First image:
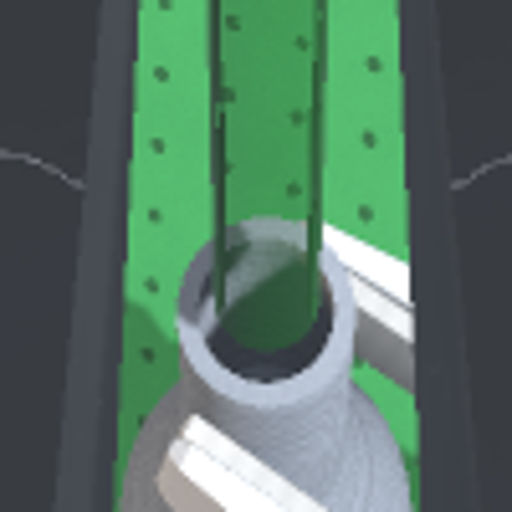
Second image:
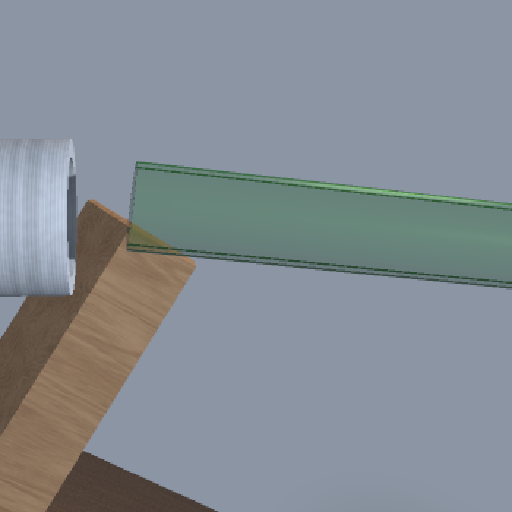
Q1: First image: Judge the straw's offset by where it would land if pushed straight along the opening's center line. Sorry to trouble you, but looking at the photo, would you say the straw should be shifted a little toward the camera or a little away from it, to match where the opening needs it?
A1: away

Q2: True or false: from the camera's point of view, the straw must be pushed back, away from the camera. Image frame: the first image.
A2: True

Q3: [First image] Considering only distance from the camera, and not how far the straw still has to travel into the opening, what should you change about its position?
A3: Move it farther from the camera

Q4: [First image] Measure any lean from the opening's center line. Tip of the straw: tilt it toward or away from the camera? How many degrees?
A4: Away, 7.6°

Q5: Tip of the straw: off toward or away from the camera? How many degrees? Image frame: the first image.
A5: Toward, 7.6°
